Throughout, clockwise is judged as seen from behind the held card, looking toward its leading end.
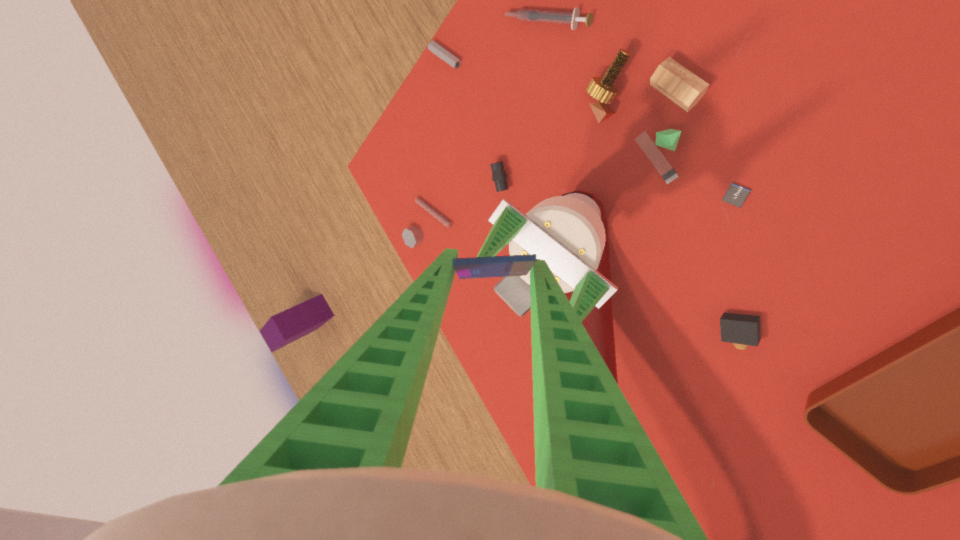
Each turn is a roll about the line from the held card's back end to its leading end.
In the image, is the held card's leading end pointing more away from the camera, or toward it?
away
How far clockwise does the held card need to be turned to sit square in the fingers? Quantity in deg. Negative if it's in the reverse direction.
10
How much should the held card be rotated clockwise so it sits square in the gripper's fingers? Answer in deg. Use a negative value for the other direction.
10
